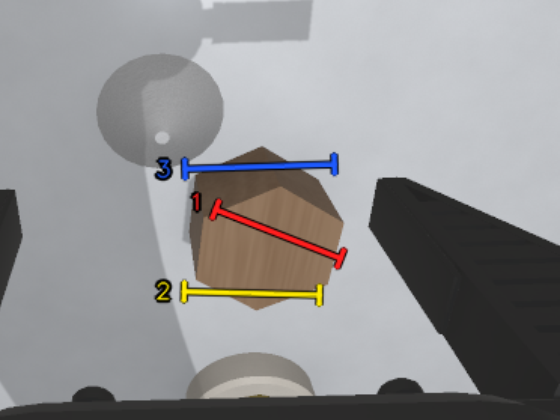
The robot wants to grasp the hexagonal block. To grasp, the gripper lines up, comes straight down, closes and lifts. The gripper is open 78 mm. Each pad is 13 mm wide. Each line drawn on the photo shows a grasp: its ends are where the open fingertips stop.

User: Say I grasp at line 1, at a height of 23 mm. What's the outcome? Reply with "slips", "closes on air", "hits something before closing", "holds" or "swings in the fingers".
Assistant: hits something before closing
